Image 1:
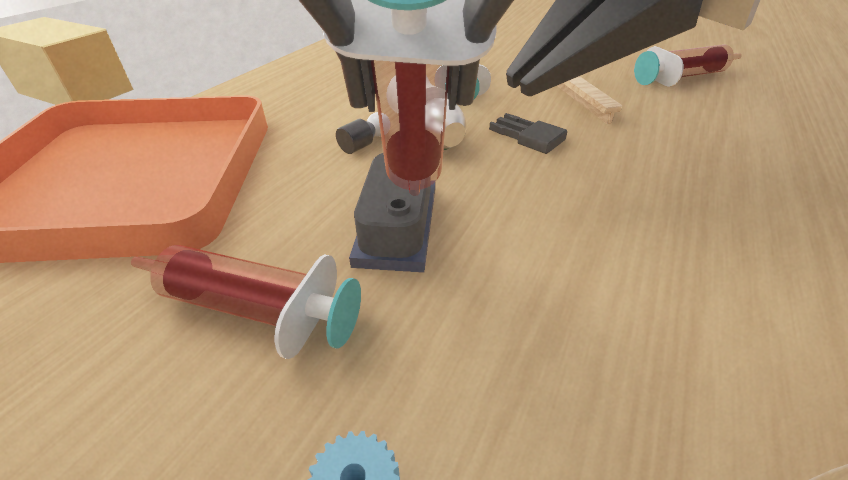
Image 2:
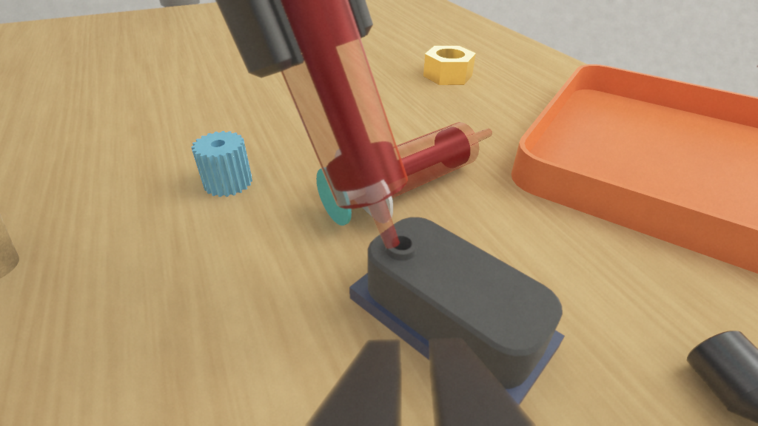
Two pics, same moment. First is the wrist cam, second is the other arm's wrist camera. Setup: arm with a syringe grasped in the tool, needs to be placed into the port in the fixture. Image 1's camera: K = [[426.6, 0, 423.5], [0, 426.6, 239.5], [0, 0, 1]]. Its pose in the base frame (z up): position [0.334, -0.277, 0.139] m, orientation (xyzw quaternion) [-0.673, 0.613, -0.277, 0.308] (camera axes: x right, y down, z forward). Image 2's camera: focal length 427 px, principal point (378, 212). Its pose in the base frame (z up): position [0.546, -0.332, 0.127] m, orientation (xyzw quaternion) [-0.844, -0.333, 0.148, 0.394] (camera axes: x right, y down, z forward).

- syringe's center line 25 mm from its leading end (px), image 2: (365, 172)
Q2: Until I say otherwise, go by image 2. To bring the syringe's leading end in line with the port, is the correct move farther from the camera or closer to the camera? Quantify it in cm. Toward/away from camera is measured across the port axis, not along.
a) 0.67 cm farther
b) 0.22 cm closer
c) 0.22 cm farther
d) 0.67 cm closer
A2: a
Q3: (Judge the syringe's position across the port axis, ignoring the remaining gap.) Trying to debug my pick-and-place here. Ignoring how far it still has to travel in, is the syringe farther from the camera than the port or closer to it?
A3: Closer
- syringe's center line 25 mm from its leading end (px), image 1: (413, 157)
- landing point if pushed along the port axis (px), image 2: (391, 257)
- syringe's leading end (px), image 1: (414, 191)
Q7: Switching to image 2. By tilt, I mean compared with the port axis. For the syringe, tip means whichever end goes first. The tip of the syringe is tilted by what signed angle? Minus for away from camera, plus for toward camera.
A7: +14°
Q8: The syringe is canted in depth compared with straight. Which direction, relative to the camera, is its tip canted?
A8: Toward the camera
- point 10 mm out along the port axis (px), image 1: (397, 184)
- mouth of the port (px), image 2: (401, 243)
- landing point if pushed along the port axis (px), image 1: (414, 202)
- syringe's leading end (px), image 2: (392, 244)
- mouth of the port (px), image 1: (398, 203)
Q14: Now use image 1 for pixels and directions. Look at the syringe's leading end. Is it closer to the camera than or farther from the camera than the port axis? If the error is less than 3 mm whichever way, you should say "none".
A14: none
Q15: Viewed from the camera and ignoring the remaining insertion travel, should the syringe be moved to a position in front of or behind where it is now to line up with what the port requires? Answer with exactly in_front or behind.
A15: in_front
